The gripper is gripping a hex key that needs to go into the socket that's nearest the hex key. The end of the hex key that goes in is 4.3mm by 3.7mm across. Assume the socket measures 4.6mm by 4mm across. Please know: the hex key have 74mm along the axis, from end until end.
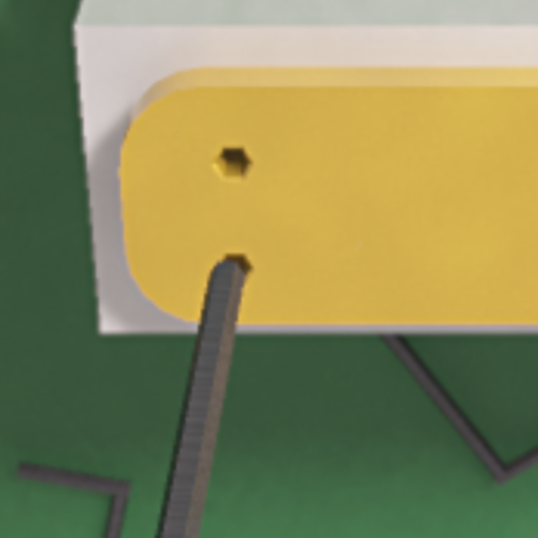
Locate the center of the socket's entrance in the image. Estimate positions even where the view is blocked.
(232, 164)
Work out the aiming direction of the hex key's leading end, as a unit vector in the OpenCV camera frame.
[0.11, -0.79, 0.61]
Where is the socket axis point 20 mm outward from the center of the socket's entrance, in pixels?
(229, 231)
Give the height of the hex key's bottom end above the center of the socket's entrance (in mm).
31.1
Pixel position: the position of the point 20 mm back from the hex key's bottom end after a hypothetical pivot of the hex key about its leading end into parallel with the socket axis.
(223, 361)
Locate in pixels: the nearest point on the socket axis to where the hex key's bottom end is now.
(227, 273)
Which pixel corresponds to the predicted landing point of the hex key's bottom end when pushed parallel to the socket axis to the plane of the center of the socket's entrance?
(233, 163)
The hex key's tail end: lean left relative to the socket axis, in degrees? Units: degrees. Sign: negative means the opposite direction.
5
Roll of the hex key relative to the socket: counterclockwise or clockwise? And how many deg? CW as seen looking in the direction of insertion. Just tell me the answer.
0 degrees
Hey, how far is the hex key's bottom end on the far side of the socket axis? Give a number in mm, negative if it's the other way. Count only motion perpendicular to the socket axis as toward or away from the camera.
-0.1
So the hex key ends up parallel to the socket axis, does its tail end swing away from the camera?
No
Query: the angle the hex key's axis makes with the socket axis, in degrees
13
